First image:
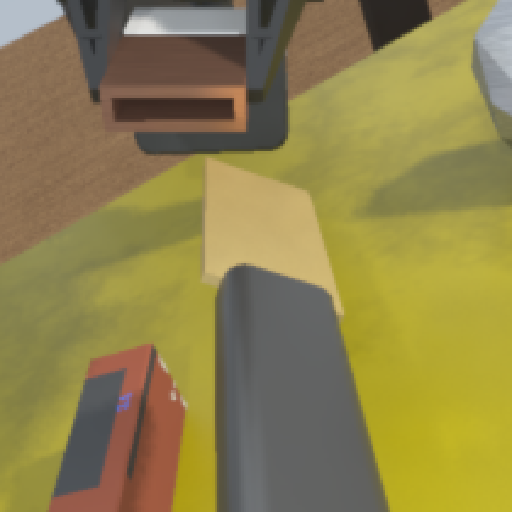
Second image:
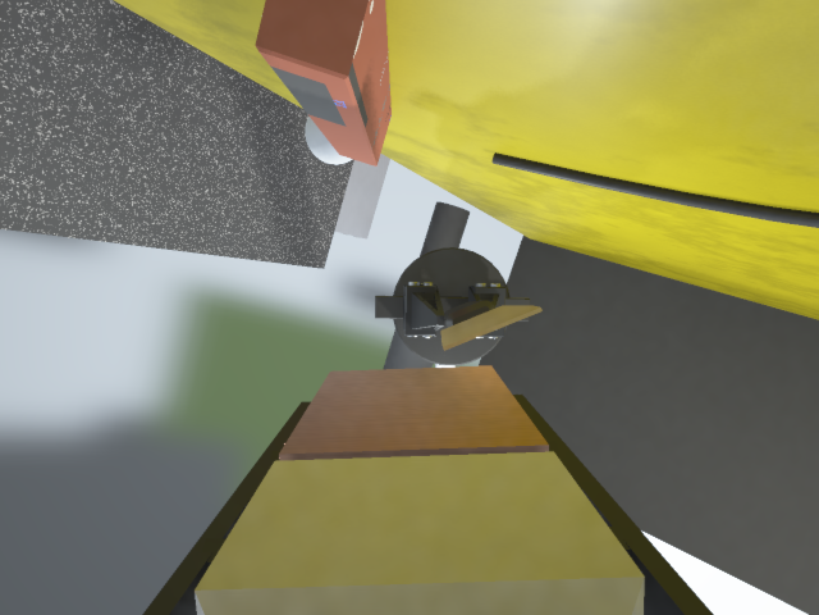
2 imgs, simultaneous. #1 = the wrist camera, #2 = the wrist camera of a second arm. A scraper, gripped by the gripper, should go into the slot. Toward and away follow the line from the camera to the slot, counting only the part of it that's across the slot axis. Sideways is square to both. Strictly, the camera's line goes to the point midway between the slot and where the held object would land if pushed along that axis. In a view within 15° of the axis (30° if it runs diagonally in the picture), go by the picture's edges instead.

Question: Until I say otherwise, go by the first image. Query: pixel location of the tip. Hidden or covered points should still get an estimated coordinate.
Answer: (256, 176)
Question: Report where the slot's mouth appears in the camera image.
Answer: (173, 109)
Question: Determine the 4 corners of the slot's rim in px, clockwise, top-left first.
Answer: (111, 97), (234, 97), (235, 120), (114, 121)
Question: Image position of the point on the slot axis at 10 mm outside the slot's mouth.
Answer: (169, 127)
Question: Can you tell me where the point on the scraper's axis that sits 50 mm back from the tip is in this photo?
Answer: (270, 275)
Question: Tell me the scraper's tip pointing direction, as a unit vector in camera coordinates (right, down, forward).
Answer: [-0.07, -0.50, 0.86]
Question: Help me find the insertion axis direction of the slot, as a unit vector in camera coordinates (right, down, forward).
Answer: [0.00, -0.60, 0.80]
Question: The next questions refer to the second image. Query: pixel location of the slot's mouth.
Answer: (411, 393)
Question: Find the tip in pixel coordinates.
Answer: (492, 329)
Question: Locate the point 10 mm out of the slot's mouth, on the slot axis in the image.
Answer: (411, 379)
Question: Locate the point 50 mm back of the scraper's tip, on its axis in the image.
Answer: (474, 321)
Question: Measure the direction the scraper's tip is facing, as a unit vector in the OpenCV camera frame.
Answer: [-0.07, 0.02, -1.00]
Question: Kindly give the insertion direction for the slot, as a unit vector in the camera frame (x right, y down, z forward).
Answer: [-0.01, 0.14, -0.99]
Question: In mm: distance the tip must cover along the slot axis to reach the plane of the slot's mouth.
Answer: 12.4 mm
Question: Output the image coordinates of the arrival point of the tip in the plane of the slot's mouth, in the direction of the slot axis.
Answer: (504, 340)
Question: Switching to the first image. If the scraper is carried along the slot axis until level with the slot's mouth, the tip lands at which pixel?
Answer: (257, 151)
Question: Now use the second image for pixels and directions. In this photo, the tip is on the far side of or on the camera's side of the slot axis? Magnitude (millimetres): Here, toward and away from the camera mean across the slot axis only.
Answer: camera's side, 2.4 mm
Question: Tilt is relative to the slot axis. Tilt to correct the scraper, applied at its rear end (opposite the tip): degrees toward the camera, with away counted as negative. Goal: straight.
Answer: 8°
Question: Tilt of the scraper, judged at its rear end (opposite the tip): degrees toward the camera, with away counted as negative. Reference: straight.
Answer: -8°
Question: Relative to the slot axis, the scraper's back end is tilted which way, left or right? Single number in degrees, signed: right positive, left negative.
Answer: 1
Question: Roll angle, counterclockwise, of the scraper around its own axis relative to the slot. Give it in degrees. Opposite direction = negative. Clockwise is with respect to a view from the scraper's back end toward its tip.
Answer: -21
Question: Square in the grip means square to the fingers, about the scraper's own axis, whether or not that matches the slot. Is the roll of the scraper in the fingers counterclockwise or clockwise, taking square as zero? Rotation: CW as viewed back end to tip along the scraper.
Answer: clockwise
